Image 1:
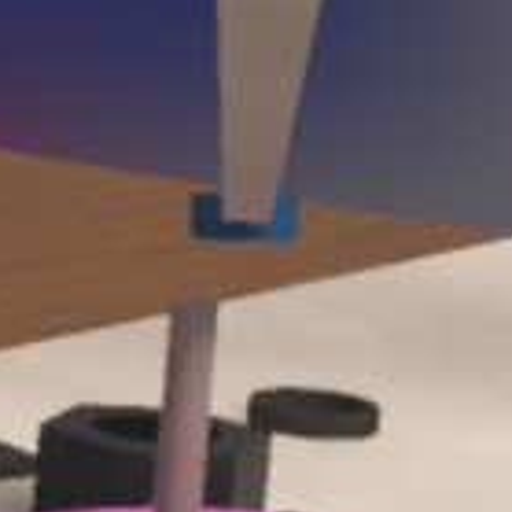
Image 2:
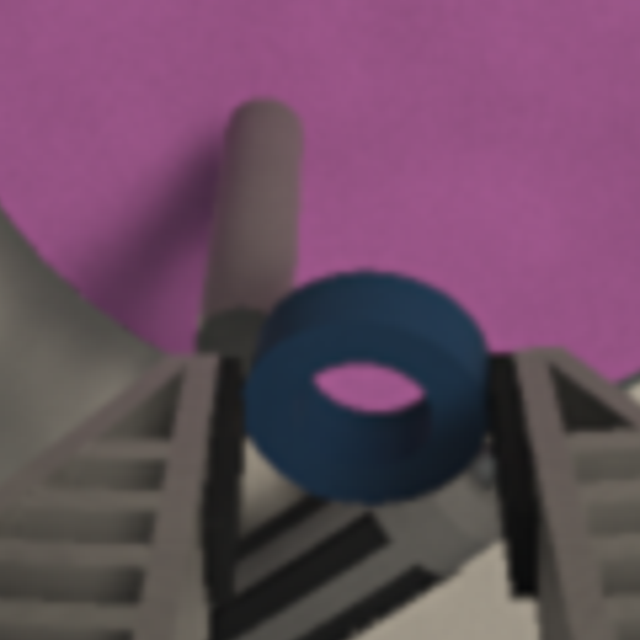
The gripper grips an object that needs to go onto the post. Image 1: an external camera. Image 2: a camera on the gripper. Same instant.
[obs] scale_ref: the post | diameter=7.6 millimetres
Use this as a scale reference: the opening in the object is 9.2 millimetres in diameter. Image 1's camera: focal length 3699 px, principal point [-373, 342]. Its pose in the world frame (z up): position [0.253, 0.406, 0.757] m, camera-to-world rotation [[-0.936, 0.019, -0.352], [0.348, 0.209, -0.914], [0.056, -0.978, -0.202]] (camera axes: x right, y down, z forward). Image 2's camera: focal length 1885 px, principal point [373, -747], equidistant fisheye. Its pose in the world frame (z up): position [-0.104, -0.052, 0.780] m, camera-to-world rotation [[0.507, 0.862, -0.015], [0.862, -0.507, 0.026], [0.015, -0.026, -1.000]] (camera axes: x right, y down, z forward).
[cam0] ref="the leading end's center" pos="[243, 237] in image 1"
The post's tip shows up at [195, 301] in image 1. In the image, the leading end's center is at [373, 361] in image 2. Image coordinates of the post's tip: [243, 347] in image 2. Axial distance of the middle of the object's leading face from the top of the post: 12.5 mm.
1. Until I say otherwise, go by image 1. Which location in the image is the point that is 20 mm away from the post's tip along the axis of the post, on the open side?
[206, 177]
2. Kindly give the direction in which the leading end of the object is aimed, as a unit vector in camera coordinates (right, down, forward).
[0.00, 1.00, 0.09]
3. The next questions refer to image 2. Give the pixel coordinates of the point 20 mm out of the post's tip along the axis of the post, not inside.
[230, 493]
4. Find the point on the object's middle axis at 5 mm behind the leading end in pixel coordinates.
[366, 402]
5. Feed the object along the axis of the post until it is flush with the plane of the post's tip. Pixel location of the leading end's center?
[370, 277]
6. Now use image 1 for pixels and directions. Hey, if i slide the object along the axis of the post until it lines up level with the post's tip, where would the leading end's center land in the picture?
[236, 316]
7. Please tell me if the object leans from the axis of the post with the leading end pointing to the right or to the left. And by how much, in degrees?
right, 4°
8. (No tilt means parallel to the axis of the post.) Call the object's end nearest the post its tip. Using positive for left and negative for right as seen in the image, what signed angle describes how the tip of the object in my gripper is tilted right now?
-4°
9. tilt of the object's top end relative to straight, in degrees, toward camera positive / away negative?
-6°
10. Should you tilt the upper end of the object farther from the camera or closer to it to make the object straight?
closer
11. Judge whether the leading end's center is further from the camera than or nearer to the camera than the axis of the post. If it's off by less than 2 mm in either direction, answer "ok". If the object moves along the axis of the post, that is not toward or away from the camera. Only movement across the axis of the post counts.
nearer
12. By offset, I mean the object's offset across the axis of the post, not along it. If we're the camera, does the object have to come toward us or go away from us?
away from us
